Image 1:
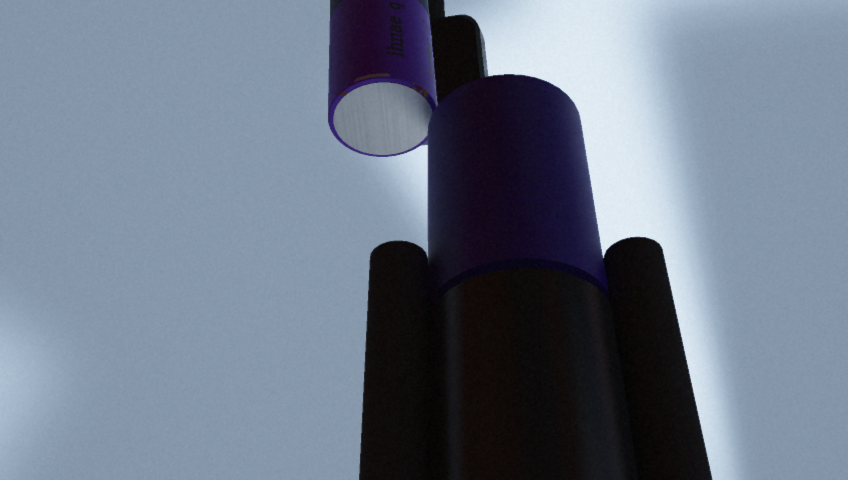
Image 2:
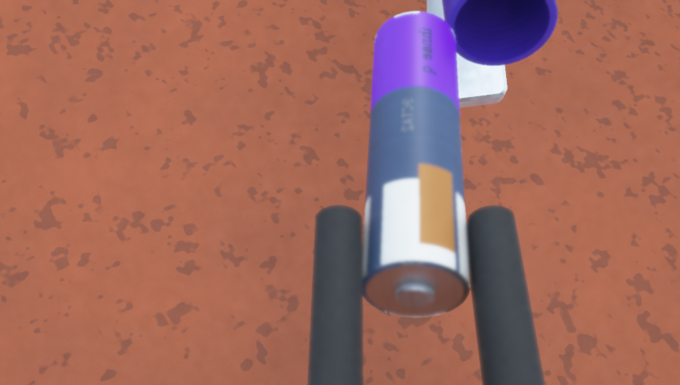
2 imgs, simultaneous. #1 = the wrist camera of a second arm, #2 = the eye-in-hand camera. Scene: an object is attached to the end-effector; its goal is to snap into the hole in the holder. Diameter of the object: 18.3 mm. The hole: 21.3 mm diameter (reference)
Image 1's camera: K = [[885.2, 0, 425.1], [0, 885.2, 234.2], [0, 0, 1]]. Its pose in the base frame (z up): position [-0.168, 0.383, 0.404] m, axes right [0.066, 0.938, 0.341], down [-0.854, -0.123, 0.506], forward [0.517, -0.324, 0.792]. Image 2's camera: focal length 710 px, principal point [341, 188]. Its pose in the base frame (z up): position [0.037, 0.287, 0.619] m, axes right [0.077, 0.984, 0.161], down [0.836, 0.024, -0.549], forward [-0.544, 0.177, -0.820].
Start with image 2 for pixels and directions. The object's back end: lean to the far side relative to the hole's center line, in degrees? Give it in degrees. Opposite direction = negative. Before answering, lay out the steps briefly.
If it were straight, the object would be seen about 39° from end-on
It's seen about 39° from end-on
Its back end leans 39 - 39 = 0°
=> 0
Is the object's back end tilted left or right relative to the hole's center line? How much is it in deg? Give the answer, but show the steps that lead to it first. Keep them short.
Tip at [414, 43]
50 mm back along its center line: [414, 220]
If it were straight, that would be at [429, 218]
The difference has a component of 14.9 px left
At about 5.52 px/mm, that's 14.9 / 5.52 = 2.7 mm
Its back end leans asin(2.7 / 50) = 3° that way, so its tip points right
=> 3 degrees left
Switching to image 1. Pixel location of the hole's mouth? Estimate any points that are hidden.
[503, 131]
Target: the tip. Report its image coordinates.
[383, 120]
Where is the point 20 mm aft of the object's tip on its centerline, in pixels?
[380, 42]
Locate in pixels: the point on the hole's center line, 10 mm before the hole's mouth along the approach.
[500, 90]
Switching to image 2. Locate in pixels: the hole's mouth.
[501, 24]
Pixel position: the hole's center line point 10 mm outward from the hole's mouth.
[507, 52]
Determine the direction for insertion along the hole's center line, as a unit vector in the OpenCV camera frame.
[0.01, -0.76, 0.65]
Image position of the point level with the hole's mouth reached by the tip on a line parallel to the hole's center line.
[414, 35]
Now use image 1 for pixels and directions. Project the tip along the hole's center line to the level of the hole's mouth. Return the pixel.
[382, 133]
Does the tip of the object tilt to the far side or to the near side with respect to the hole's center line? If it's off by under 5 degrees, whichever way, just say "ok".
ok
